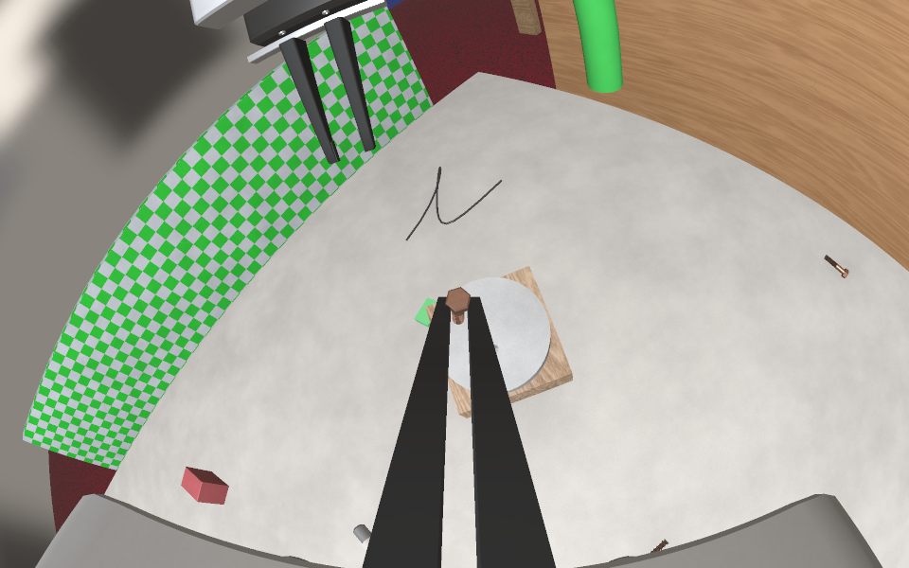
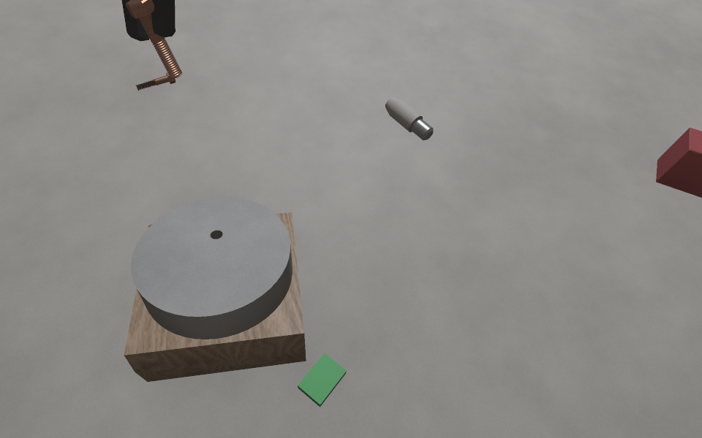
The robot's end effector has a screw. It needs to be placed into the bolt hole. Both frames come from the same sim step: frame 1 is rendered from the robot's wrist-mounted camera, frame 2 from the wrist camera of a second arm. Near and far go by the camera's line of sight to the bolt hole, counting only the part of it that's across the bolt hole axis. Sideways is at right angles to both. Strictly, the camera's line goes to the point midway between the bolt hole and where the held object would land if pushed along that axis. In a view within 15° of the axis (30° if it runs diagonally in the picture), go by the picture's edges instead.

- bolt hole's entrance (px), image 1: [493, 349]
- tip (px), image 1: [458, 318]
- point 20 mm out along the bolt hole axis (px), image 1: [488, 344]
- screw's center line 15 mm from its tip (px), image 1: [458, 309]
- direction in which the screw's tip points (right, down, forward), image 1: [0.00, 0.31, 0.95]
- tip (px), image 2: [176, 75]
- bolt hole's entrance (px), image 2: [216, 234]
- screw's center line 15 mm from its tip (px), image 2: [156, 37]
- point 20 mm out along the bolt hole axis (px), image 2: [209, 207]
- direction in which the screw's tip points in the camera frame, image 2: [0.21, 0.70, 0.69]
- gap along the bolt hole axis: 90.5 mm
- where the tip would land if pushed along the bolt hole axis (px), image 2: [216, 234]
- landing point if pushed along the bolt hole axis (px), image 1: [493, 349]

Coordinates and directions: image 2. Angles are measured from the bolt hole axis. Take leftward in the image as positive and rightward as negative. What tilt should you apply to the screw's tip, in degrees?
13°

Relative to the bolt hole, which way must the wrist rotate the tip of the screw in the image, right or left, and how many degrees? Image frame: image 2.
Left, 13 degrees

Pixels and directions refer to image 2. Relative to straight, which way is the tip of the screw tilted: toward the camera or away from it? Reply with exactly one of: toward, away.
toward

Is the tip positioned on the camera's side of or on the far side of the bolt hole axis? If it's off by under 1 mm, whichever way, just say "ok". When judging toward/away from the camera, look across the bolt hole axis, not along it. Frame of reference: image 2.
ok

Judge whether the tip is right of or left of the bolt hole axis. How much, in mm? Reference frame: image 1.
0.2 mm left
